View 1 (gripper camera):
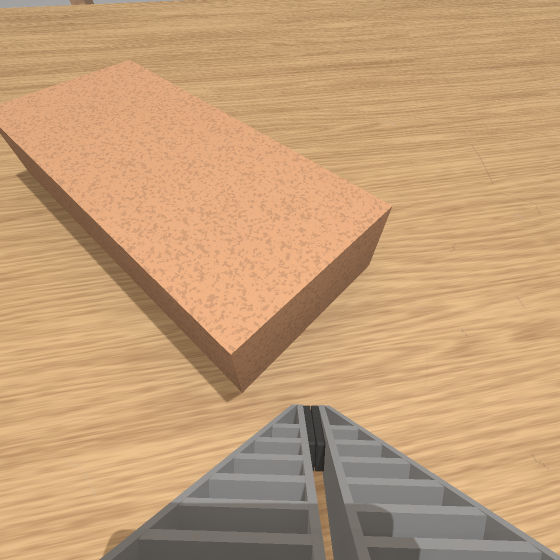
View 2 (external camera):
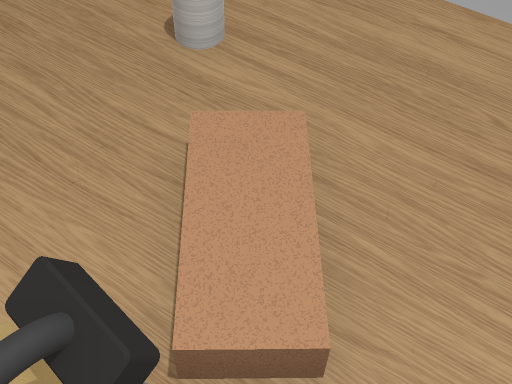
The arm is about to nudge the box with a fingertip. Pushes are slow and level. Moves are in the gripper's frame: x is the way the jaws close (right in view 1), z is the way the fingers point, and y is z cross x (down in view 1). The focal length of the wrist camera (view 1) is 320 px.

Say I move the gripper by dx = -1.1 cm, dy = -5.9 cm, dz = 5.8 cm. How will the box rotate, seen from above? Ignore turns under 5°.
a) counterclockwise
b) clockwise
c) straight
a
